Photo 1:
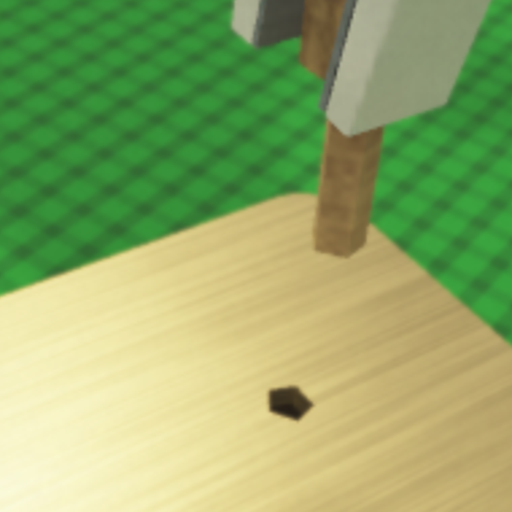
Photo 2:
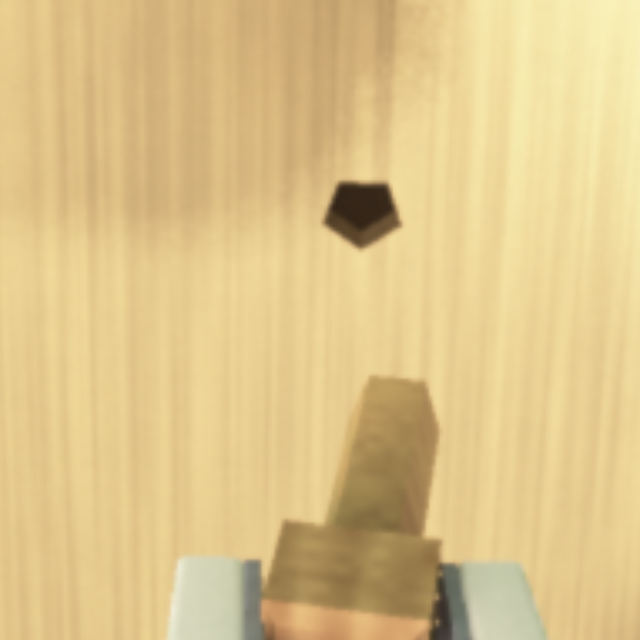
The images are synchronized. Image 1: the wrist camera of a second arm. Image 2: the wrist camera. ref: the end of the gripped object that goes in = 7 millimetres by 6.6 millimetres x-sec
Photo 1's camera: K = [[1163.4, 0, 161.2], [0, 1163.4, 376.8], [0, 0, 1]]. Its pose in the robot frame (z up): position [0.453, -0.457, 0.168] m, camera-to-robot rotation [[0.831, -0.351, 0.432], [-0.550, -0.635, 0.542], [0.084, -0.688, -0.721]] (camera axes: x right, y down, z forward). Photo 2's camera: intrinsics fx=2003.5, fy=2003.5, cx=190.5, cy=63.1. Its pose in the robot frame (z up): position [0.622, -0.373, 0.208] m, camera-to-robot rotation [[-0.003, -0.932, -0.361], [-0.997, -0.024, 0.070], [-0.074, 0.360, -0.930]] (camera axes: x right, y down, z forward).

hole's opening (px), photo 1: [289, 402]
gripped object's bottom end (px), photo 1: [336, 242]
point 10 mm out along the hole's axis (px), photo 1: [300, 355]
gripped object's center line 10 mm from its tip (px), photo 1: [346, 174]
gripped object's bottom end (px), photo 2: [395, 412]
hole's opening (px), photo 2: [362, 213]
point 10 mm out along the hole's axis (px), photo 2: [363, 263]
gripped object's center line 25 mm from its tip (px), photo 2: [356, 608]
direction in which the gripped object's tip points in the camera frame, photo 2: [0.19, -0.35, 0.92]
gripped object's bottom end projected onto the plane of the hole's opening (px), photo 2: [387, 223]
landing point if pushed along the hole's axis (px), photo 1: [293, 414]

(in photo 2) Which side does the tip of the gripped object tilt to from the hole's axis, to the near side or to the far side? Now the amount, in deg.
far side, 0.8 degrees

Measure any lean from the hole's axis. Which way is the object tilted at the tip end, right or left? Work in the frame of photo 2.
Right

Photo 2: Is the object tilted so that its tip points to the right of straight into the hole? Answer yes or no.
yes

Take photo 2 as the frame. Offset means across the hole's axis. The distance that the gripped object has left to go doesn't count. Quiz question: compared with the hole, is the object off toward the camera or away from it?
Away from it

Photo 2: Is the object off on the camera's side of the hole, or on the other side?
the other side

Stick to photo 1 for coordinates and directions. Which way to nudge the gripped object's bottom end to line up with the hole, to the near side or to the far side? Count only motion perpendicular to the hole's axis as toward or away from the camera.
far side
